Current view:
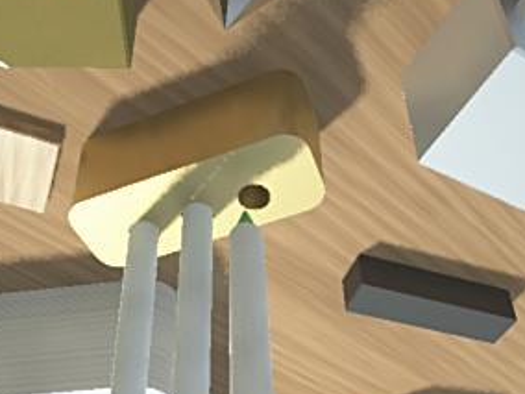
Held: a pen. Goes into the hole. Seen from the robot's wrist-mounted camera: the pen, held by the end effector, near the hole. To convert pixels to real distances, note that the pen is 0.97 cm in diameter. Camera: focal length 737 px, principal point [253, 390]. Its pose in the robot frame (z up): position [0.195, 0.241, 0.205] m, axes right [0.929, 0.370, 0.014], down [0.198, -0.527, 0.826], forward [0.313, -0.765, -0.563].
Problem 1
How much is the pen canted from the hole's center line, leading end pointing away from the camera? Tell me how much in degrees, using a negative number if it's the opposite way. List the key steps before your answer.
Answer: Leading end at [245, 211]
50 mm back along its center line: [249, 325]
If it were straight, that would be at [246, 347]
The difference has a component of 19.6 px closer to the camera
At about 2.5 px/mm, that's 19.6 / 2.5 = 7.8 mm
Its tail end leans asin(7.8 / 50) = 9° that way, so its leading end points farther from the camera
Final answer: 9
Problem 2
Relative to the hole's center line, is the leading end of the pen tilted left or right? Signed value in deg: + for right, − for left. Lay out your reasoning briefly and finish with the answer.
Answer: Leading end at [245, 211]
50 mm back along its center line: [249, 325]
If it were straight, that would be at [246, 347]
The difference has a component of 3.0 px right
At about 4.01 px/mm, that's 3.0 / 4.01 = 0.7 mm
Its tail end leans asin(0.7 / 50) = 1° that way, so its leading end points left
Final answer: -1
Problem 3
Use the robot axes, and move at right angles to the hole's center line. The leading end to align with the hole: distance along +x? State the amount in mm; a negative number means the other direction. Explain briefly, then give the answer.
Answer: Move right ≈ 2.8 mm, along [0.93, 0.38, 0.00]
Move farther from the camera ≈ 3.5 mm, along [0.38, -0.93, 0.00]
x: 2.8 × 0.93 + 3.5 × 0.38 = 3.9 mm
Final answer: 3.9
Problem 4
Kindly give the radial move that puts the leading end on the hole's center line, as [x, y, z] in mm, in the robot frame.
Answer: [3.9, -2.2, 0.0]
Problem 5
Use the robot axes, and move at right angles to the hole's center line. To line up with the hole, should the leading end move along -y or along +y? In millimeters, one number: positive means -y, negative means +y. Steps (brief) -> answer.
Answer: Move right ≈ 2.8 mm, along [0.93, 0.38, 0.00]
Move farther from the camera ≈ 3.5 mm, along [0.38, -0.93, 0.00]
y: 2.8 × 0.38 + 3.5 × -0.93 = -2.2 mm
Final answer: 2.2
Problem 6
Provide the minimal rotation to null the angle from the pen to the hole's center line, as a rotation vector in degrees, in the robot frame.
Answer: [9, 3, 0]
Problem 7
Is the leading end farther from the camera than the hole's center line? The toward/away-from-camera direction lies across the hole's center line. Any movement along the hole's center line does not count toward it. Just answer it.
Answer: No
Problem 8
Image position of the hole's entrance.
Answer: [254, 197]
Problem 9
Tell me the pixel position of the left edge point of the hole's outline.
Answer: [237, 197]
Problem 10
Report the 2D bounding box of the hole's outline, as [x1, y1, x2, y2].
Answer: [237, 183, 271, 210]
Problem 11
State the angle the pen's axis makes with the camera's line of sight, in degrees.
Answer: 33
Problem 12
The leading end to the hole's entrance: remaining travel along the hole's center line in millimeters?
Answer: 9.9 mm
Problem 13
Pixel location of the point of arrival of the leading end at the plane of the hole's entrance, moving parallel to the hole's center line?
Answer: [244, 188]
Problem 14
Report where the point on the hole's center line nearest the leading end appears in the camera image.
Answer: [254, 220]
